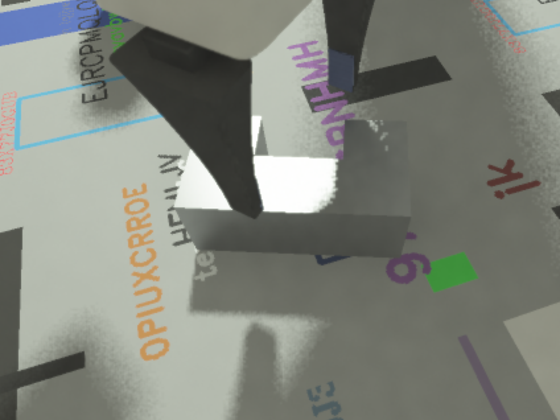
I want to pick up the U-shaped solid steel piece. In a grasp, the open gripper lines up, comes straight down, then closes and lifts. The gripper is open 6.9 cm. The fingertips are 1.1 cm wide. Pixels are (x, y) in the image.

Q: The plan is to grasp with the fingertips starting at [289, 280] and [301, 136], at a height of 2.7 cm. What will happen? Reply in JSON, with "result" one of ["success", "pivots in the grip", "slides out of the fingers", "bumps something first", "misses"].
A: {"result": "success"}
